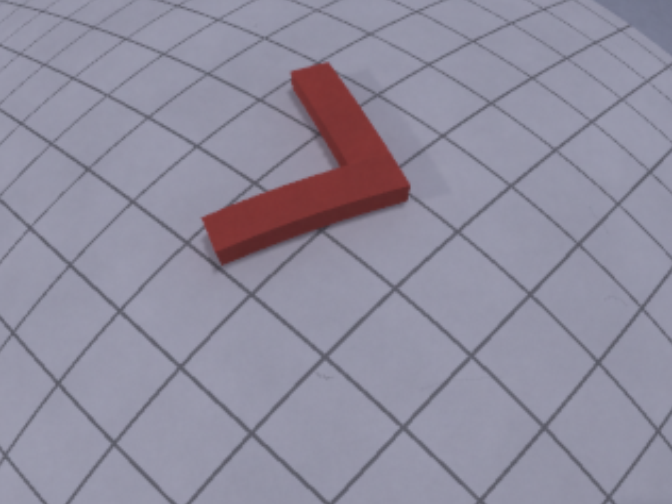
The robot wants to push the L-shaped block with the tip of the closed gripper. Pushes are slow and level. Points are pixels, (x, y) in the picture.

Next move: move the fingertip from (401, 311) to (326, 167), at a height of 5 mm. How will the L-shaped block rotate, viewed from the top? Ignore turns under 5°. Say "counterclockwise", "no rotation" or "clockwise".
no rotation
